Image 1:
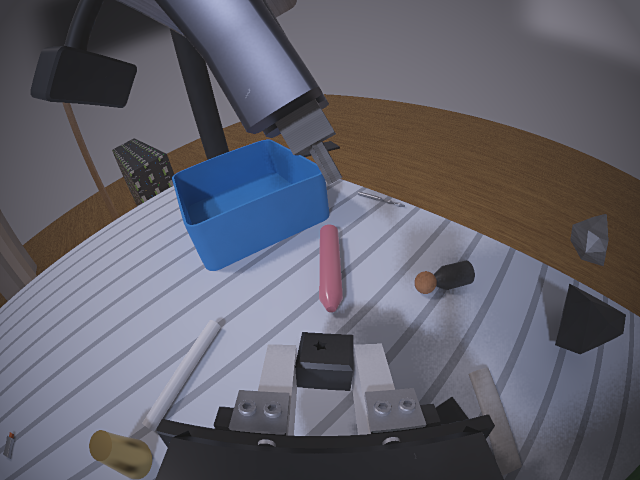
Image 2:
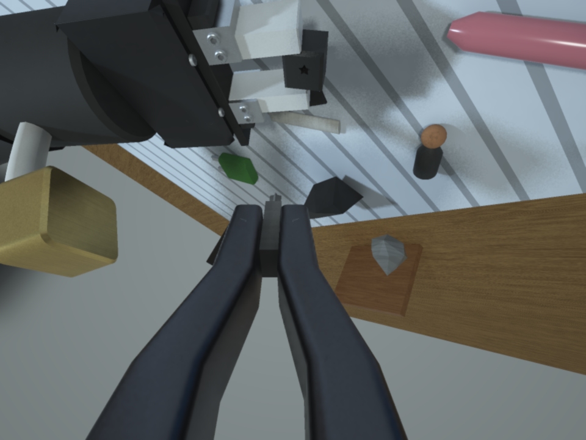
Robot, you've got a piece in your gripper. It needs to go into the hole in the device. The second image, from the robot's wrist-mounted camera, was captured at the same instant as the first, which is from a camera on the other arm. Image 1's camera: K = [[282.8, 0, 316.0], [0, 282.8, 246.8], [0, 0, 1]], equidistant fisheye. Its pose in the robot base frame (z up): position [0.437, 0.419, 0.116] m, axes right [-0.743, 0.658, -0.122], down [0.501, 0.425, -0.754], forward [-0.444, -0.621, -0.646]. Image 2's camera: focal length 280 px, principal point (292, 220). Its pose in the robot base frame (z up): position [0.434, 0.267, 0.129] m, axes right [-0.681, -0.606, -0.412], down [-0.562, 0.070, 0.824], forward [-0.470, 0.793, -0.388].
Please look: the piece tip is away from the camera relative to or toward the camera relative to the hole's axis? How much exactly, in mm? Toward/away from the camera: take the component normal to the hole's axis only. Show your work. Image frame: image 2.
Image 2: tip at (275, 196), hole at (304, 70)
Image 1: tip at (336, 181), hole at (320, 345)
Let g be the gap along the axis, d the offset away from image 2's camera, and s the offset to the right in image 2
s ≈ 0.5 mm
In image 2 it looks 48.9 mm out along the axis: 0.67 g + 0.74 d = 48.9
In image 1 it looks 44.8 mm out along the axis: 0.67 g - 0.22 d + 0.7 s = 44.8
Solving: g = 67.9 mm, d = 4.6 mm
Final answer: away, 4.6 mm
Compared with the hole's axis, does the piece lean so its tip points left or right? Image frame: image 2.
left
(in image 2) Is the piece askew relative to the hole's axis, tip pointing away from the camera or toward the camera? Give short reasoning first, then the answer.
If it were straight, the piece would be seen about 66° from end-on
It's seen about 35° from end-on
Its rear end leans 66 - 35 = 31° toward the camera, so its tip points away from the camera
Final answer: away
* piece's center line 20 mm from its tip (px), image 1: (302, 121)
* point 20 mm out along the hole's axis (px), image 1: (320, 309)
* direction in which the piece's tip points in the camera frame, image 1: [0.48, 0.86, 0.18]
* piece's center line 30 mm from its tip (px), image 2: (271, 246)
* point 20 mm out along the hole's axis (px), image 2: (297, 101)
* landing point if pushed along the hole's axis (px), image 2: (303, 78)
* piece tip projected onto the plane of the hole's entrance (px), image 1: (332, 347)
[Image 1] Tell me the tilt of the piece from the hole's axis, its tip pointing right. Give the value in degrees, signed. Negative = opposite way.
29
